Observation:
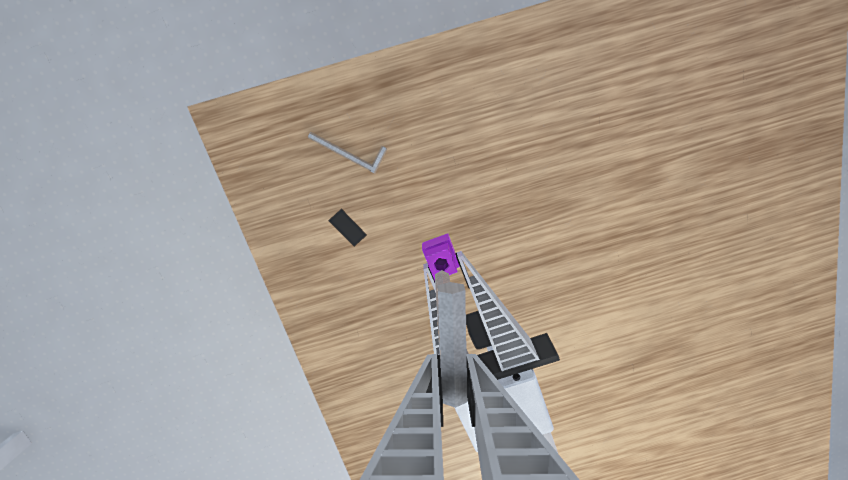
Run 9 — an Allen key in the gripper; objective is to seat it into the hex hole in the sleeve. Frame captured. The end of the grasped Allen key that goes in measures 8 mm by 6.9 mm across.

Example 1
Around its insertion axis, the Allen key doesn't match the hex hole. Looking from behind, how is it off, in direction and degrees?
Clockwise by 18°

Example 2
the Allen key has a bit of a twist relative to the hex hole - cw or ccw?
cw

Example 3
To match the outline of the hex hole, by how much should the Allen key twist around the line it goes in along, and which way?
Anticlockwise, 18°.

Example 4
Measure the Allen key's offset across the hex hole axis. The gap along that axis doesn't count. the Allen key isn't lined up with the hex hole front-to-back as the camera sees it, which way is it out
forward, toward the camera

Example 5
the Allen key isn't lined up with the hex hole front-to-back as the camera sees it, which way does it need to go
back, away from the camera
